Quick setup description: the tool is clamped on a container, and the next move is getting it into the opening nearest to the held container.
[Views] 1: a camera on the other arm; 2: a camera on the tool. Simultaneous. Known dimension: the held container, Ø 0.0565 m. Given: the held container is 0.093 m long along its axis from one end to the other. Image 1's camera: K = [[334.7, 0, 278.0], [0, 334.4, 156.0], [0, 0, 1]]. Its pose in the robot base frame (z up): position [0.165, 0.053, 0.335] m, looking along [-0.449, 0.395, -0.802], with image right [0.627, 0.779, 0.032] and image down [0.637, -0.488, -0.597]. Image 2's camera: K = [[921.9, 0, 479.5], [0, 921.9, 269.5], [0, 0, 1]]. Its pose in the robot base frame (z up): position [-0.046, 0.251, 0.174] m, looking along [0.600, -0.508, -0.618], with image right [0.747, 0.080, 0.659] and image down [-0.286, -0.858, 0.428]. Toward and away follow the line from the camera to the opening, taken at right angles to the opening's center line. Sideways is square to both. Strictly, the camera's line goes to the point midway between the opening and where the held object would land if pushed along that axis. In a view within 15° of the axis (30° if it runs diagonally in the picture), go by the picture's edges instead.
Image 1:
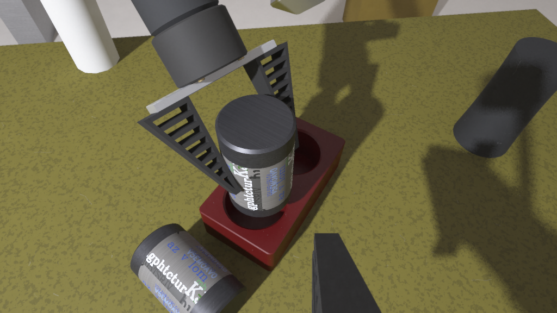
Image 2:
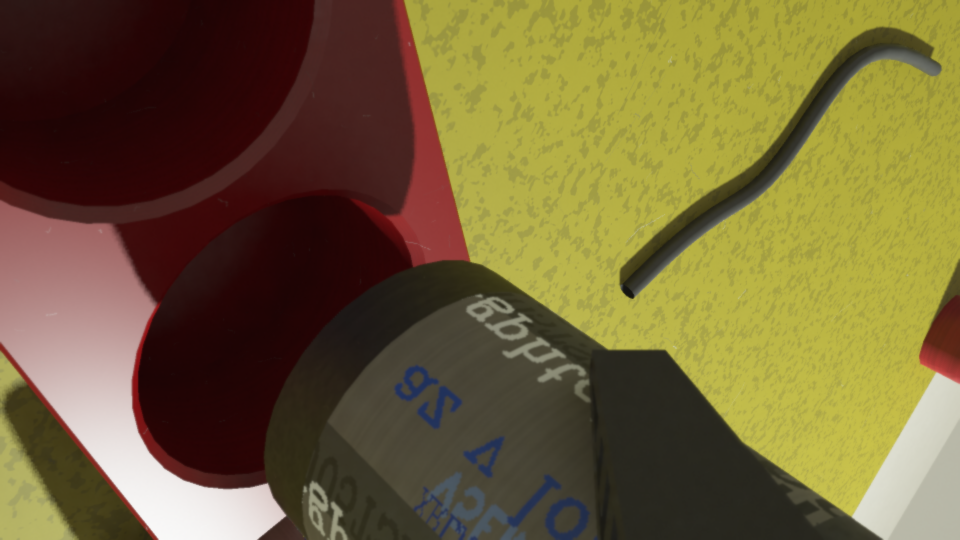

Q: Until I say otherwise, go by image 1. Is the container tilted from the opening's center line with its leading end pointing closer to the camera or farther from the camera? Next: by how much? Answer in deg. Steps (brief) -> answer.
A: If it were straight, the container would be seen about 31° from end-on
It's seen about 32° from end-on
Its tail end leans 32 - 31 = 1° farther from the camera, so its leading end points closer to the camera
Final answer: 1° closer

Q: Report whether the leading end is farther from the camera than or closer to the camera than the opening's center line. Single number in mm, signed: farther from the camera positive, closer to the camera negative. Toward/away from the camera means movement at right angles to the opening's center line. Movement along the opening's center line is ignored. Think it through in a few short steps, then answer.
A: Image 1: leading end at (260, 190), opening at (256, 199)
Image 2: leading end at (398, 394), opening at (296, 345)
Let g be the gap along the axis, d the offset away from image 1's camera, and s the offset to the right in image 1
s ≈ 4.3 mm
In image 1 it looks 7.7 mm out along the axis: 0.49 g + 0.87 d - 0.01 s = 7.7
In image 2 it looks 19.6 mm out along the axis: 0.72 g - 0.66 d - 0.23 s = 19.6
Solving: g = 24.2 mm, d = -4.8 mm
Final answer: -4.8

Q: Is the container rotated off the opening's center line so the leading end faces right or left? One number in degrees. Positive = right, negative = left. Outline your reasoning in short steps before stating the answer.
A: Leading end at (260, 190)
50 mm back along its center line: (258, 157)
If it were straight, that would be at (259, 157)
The difference has a component of 1.6 px left
At about 1.26 px/mm, that's 1.6 / 1.26 = 1.3 mm
Its tail end leans asin(1.3 / 50) = 1° that way, so its leading end points right
Final answer: 1

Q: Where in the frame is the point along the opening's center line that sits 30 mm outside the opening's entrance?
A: (255, 182)

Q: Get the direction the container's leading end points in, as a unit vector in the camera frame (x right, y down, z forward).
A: [-0.01, 0.60, 0.80]

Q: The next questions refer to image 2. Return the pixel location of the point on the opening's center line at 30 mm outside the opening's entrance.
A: (389, 428)

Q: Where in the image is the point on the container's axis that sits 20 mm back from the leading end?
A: (468, 458)

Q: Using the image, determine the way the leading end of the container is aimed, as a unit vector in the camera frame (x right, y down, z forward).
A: [-0.64, -0.45, 0.62]

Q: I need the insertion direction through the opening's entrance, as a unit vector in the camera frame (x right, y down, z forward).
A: [-0.66, -0.43, 0.62]

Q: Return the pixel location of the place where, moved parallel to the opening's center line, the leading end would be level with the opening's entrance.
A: (324, 331)

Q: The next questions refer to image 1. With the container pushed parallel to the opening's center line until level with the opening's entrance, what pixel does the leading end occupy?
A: (260, 203)

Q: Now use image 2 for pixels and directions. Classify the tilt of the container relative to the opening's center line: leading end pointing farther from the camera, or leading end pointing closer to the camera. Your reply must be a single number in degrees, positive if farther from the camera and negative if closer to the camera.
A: 0
